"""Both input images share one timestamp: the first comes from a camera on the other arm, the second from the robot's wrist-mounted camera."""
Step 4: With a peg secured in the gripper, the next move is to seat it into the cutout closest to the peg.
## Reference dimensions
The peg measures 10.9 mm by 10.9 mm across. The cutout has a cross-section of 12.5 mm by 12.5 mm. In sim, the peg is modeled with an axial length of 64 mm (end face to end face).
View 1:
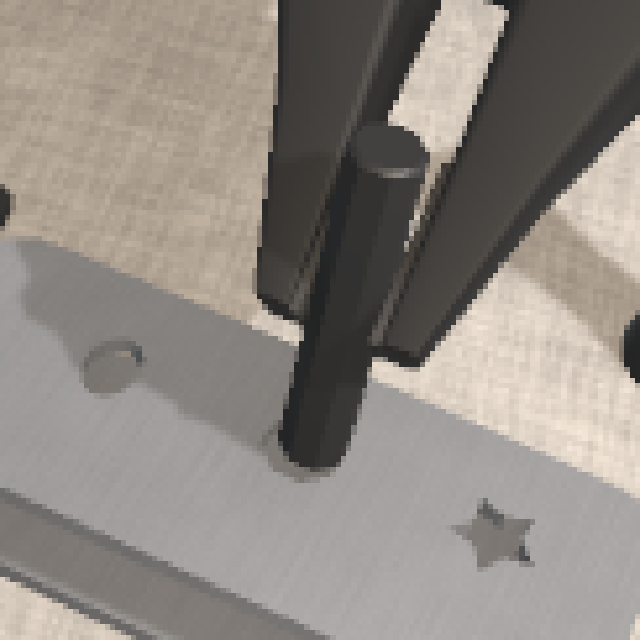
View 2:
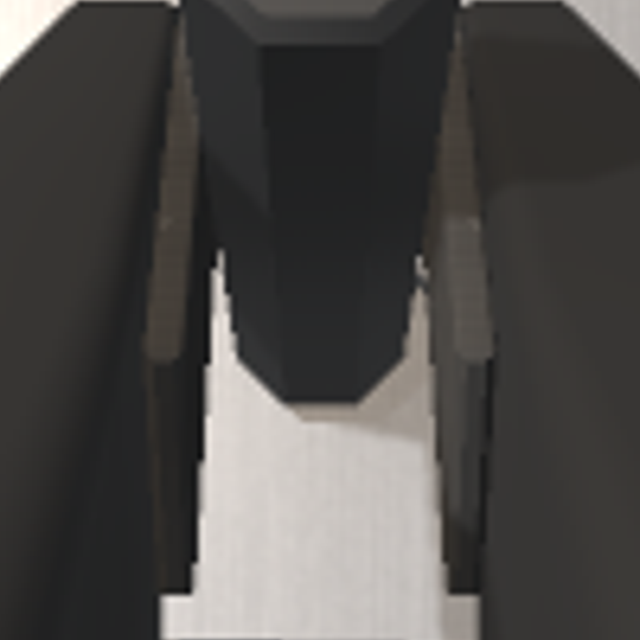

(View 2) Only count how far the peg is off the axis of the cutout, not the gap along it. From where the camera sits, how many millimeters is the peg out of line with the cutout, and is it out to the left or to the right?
2 mm, to the left

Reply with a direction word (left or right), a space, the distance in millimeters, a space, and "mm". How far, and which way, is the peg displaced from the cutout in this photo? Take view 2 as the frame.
left 2 mm

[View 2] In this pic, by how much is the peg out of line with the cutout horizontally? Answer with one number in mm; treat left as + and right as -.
+2 mm
